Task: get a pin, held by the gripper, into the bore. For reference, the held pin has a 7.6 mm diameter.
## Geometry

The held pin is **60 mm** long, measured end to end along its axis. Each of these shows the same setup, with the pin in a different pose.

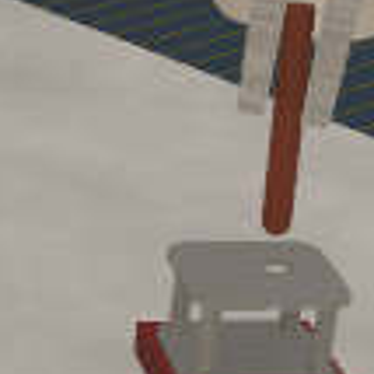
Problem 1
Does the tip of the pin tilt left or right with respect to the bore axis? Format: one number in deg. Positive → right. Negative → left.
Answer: 2
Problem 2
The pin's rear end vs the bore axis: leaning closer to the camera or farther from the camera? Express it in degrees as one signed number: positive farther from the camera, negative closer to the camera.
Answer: -1
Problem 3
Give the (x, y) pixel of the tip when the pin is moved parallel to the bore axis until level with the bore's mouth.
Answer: [270, 263]
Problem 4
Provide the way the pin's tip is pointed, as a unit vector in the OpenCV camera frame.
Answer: [-0.04, 0.91, 0.42]
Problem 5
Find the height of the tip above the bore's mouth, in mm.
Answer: 8.1

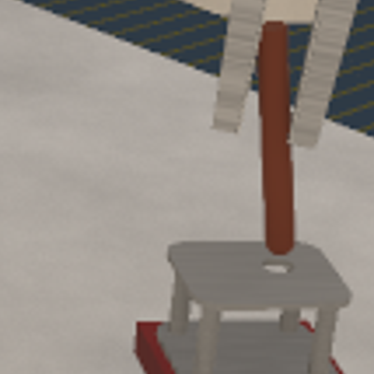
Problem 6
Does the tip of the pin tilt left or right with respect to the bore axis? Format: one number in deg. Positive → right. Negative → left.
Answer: 10
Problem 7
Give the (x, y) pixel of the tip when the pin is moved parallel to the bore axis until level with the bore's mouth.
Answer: [278, 265]
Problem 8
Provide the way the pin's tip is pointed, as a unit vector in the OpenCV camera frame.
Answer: [0.09, 0.92, 0.38]
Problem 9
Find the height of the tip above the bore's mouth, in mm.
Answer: 3.2

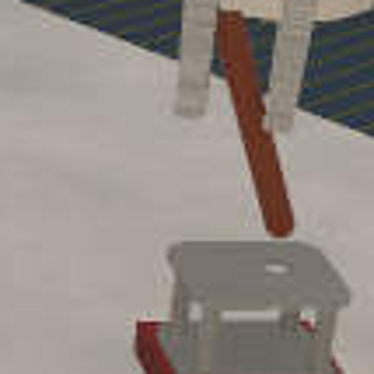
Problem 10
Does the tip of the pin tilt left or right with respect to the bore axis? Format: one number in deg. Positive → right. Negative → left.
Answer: 21
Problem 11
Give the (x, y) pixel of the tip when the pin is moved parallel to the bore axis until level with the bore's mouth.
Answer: [278, 265]
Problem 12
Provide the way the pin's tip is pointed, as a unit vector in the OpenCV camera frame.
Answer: [0.28, 0.88, 0.38]
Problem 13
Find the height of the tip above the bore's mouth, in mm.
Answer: 8.1

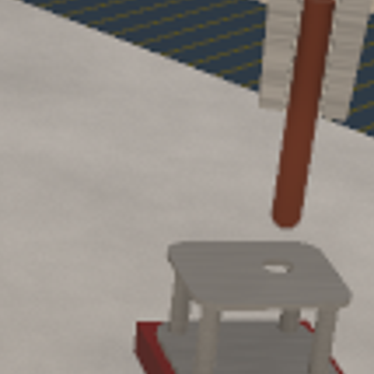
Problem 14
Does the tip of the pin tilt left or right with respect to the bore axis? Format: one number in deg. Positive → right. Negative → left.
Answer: 0
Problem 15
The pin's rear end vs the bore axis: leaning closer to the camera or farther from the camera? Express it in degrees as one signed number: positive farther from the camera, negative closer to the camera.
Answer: 0
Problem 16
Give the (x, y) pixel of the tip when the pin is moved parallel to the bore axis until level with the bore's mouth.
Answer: [278, 265]
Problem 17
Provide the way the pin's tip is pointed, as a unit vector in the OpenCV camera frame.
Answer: [-0.08, 0.91, 0.41]
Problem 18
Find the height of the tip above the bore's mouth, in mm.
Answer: 10.4

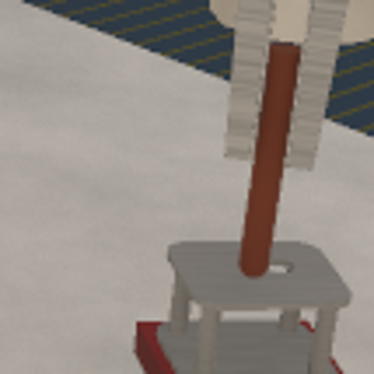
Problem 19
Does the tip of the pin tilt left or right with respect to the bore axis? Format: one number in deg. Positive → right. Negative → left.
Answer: 0
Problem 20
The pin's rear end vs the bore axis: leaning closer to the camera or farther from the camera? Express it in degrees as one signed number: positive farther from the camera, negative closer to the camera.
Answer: 0
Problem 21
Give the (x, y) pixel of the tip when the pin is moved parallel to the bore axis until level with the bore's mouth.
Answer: [251, 277]
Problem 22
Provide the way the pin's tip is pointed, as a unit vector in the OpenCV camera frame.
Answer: [-0.08, 0.91, 0.41]
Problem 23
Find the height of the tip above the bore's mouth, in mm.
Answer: 0.2

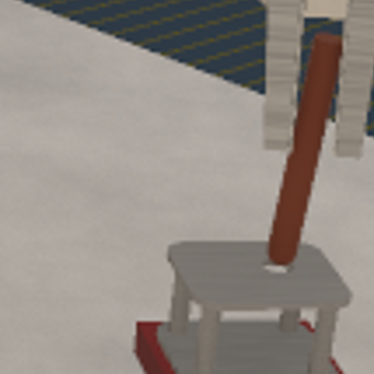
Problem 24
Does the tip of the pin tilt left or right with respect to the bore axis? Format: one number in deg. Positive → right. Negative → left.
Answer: -4
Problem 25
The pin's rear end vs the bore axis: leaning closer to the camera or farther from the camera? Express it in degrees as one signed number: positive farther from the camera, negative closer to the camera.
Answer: 1
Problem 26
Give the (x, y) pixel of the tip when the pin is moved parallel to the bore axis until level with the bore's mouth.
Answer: [278, 268]
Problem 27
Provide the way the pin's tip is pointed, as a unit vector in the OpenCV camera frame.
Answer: [-0.15, 0.91, 0.39]
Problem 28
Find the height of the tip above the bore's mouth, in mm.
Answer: 1.1

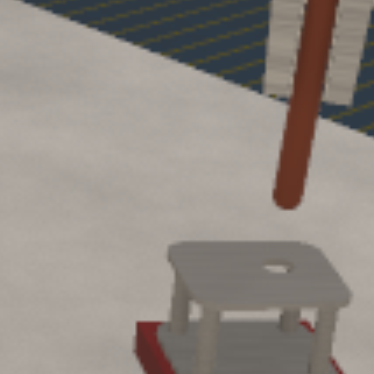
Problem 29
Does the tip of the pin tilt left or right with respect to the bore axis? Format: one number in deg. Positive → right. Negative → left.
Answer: -1
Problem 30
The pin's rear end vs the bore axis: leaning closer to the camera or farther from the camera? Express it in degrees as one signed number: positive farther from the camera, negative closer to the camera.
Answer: -3
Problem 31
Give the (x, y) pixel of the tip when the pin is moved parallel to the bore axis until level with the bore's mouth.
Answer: [278, 251]
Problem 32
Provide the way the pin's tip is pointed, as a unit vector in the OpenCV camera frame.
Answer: [-0.09, 0.88, 0.46]
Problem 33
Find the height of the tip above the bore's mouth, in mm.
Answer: 12.0

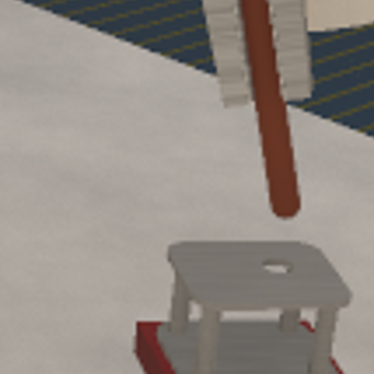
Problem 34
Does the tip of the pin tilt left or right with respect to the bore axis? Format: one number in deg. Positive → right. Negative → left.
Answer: 16
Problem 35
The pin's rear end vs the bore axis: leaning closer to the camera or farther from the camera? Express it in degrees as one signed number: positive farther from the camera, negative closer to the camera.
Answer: 1
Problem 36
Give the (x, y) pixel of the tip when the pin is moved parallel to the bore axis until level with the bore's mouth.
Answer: [281, 257]
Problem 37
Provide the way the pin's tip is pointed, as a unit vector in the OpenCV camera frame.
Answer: [0.19, 0.93, 0.33]
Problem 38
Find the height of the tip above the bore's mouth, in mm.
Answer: 11.0
